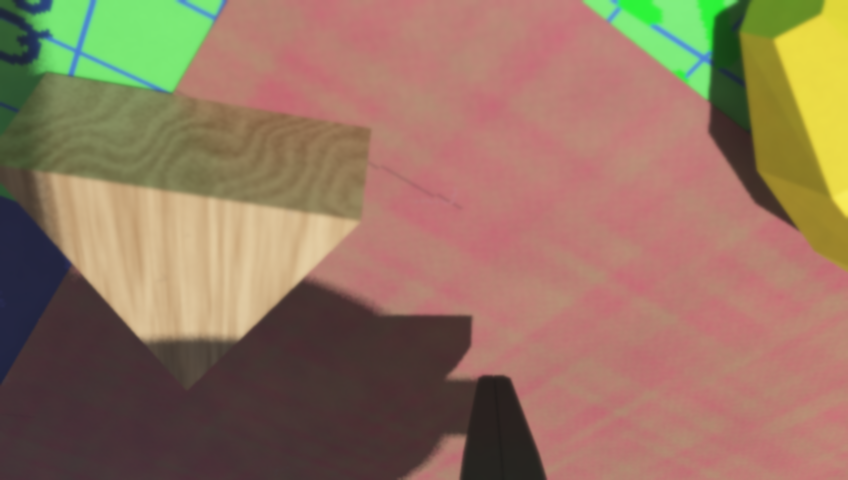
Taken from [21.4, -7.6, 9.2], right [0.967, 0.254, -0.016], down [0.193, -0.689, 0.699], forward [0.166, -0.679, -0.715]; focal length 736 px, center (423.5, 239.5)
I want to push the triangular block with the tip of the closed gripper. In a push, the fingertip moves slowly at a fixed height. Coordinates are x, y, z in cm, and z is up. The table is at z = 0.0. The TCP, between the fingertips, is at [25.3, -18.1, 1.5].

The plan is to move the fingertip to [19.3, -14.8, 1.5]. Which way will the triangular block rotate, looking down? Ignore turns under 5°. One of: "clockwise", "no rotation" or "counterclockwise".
counterclockwise

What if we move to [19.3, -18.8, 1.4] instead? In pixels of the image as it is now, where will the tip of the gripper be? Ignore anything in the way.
[148, 347]

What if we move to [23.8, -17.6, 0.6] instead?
[418, 311]
